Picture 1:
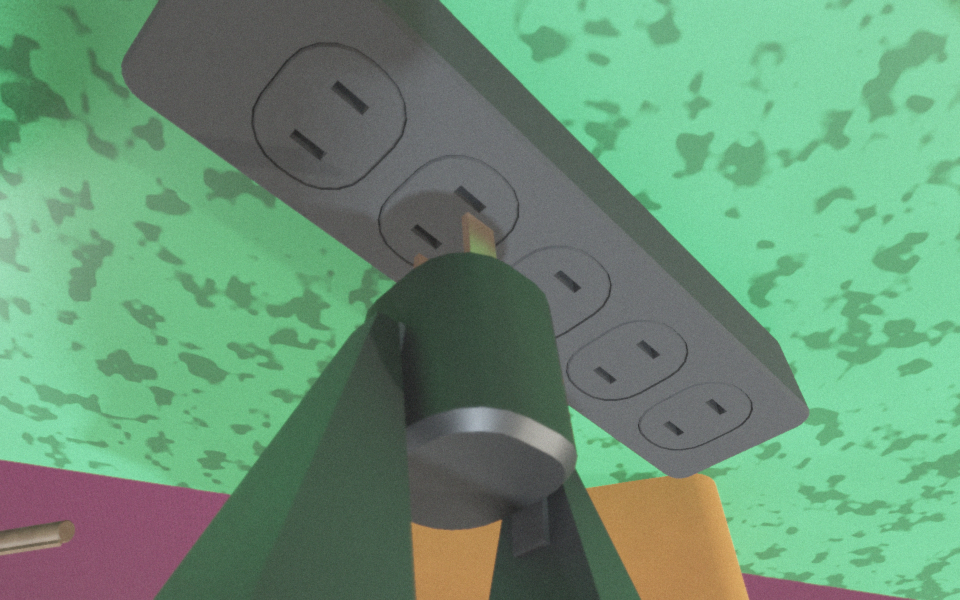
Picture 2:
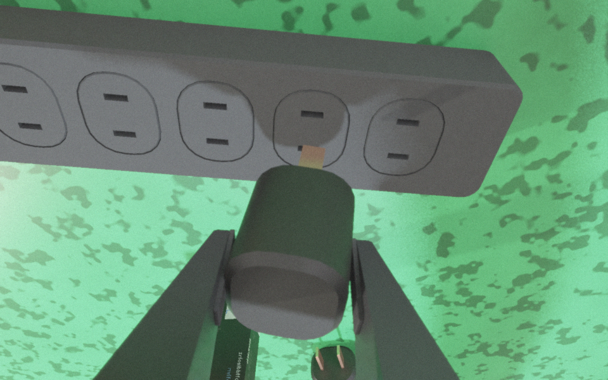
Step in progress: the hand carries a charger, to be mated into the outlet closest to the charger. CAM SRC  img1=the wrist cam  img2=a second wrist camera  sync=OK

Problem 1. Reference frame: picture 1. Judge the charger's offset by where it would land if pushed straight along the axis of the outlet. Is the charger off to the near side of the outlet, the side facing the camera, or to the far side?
near
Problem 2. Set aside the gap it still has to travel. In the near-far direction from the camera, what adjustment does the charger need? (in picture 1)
Move it farther from the camera.
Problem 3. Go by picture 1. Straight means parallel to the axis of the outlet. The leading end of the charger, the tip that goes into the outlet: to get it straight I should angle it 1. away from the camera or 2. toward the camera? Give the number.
1
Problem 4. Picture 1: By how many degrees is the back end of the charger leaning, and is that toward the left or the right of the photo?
5°, toward the right.
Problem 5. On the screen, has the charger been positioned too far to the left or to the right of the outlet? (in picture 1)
It has been positioned too far to the right.
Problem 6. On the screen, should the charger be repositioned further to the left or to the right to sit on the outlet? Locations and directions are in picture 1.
It should be repositioned further to the left.
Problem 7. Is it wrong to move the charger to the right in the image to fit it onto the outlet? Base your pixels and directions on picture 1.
Yes
